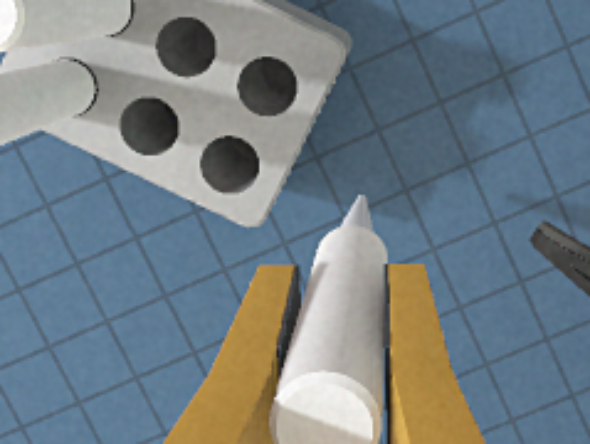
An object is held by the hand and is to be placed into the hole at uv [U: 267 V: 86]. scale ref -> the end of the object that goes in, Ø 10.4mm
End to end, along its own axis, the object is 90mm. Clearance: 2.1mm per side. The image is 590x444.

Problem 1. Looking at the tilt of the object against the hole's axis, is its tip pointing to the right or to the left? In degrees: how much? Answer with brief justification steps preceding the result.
Tip at [362, 198]
50 mm back along its center line: [347, 286]
If it were straight, that would be at [354, 279]
The difference has a component of 6.5 px to the left
At about 5.62 px/mm, that's 6.5 / 5.62 = 1.2 mm
Its back end leans asin(1.2 / 50) = 1° that way, so its tip points to the right
Final answer: Right, 1°
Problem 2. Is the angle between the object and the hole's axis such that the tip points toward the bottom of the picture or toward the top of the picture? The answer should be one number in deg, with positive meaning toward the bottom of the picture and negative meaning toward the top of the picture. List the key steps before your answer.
Tip at [362, 198]
50 mm back along its center line: [347, 286]
If it were straight, that would be at [354, 279]
The difference has a component of 7.6 px toward the bottom of the picture
At about 5.39 px/mm, that's 7.6 / 5.39 = 1.4 mm
Its back end leans asin(1.4 / 50) = 2° that way, so its tip points toward the top of the picture
Final answer: -2
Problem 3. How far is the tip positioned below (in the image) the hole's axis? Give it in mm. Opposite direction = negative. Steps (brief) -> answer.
Tip at [362, 198], hole at [267, 86]
Gap along the axis ≈ 0.2 mm
Pushed straight in, it lands at [362, 198]
Its miss has a component of 111.4 px toward the bottom of the picture
Scale that way ≈ 4.0 px/mm
Offset = 111.4 / 4.0 = 27.8 mm
Final answer: 27.8
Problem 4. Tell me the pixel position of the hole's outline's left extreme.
[237, 86]
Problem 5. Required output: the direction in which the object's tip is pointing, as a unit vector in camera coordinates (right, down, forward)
[0.03, -0.14, 0.99]
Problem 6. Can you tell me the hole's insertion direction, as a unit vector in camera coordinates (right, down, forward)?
[0.01, -0.12, 0.99]
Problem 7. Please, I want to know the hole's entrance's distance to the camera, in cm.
17.5 cm
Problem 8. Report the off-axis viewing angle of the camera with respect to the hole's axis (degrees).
12°
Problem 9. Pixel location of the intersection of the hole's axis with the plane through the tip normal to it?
[267, 86]
